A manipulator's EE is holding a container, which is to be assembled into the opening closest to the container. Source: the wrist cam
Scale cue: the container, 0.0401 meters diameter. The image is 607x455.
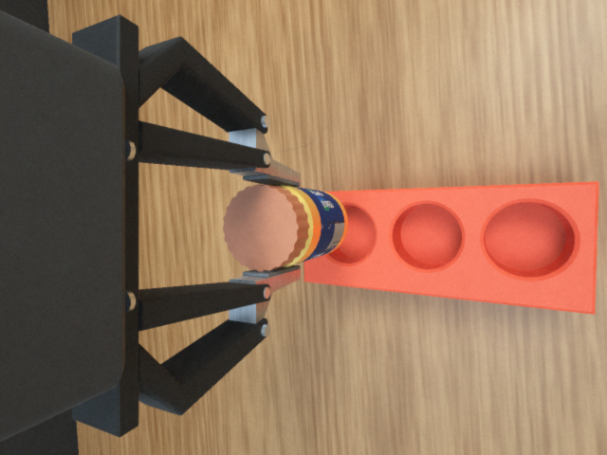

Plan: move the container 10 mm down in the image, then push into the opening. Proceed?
No. Swing the container's back end 5° away from the camera, pivoting on its leading end. Then make that move, and guide it straight in.
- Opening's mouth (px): (345, 234)
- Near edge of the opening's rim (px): (374, 231)
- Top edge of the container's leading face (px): (314, 194)
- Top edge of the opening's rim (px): (342, 205)
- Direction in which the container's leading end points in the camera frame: [0.42, -0.04, 0.91]
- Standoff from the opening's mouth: 44 mm
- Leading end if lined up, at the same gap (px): (318, 238)
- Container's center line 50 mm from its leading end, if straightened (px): (272, 225)
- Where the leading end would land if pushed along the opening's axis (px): (344, 221)
